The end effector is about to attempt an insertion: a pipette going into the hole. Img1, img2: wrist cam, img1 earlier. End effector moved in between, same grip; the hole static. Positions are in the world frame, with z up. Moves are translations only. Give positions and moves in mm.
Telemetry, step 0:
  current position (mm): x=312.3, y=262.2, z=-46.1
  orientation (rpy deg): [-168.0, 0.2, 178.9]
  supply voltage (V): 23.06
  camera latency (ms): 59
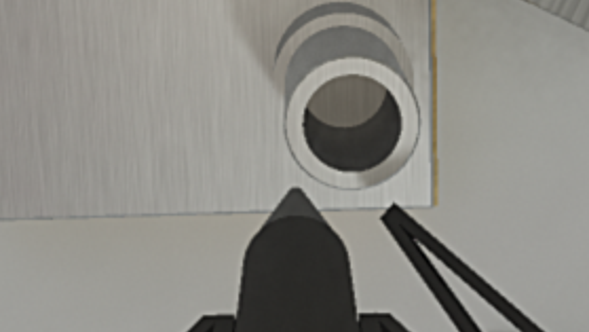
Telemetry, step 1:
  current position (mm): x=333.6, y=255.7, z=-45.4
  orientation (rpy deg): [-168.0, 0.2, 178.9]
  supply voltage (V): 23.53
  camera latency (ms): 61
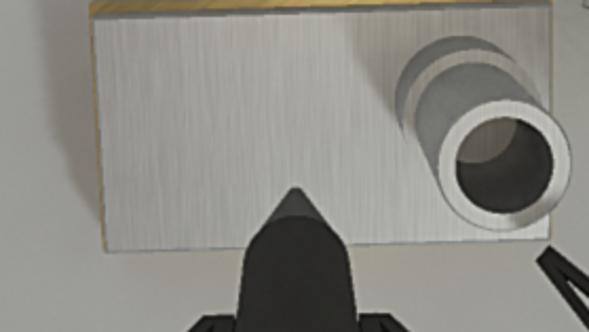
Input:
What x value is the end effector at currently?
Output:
333.6
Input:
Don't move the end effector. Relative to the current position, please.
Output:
x=0.0, y=0.0, z=0.0
